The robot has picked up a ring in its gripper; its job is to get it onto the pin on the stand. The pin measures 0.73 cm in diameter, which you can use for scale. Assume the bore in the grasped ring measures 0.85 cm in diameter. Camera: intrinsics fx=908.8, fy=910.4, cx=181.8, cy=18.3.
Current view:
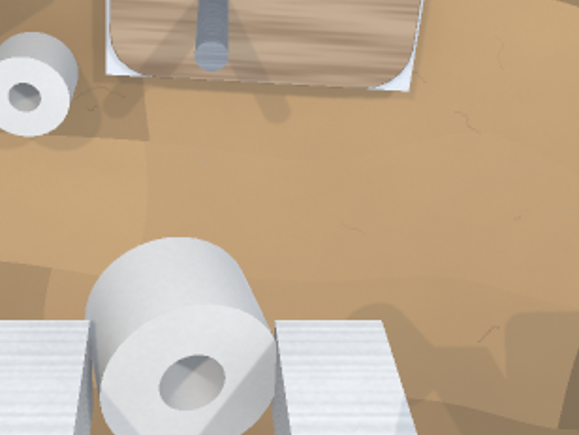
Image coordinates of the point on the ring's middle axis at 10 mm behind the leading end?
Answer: (183, 356)

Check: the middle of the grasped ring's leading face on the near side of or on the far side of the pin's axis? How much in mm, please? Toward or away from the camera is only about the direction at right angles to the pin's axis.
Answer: Far side, 0.7 mm

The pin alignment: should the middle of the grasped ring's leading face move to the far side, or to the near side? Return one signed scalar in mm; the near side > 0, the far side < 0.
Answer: 0.7

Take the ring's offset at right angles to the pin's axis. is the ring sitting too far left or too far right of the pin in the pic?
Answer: too far left

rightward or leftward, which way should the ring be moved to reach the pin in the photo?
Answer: rightward

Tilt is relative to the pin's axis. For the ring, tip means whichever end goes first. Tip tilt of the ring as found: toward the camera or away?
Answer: As found, the tip is tilted 5° away from the camera.

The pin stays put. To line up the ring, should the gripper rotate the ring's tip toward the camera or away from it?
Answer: Rotate the tip 5° toward the camera.

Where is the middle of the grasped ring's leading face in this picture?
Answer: (167, 307)

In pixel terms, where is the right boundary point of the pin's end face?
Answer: (228, 57)

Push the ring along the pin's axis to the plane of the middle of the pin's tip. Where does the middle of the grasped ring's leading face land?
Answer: (188, 57)

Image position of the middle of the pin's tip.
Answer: (211, 56)

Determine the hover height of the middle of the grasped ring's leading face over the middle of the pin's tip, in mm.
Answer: 76.4 mm

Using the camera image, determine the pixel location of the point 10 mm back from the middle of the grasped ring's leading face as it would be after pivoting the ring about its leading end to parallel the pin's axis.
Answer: (162, 362)

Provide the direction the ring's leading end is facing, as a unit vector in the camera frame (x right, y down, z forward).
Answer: [-0.22, -0.33, 0.92]

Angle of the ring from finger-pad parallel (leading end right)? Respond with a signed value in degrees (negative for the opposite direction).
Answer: -13

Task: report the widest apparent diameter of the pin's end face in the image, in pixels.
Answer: 34 px

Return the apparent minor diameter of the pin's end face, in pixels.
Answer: 30 px

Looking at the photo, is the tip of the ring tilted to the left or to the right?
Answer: To the left.

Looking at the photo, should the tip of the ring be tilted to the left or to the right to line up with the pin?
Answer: To the right.

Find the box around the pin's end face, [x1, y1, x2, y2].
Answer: [194, 41, 228, 71]

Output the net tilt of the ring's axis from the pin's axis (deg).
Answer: 16°
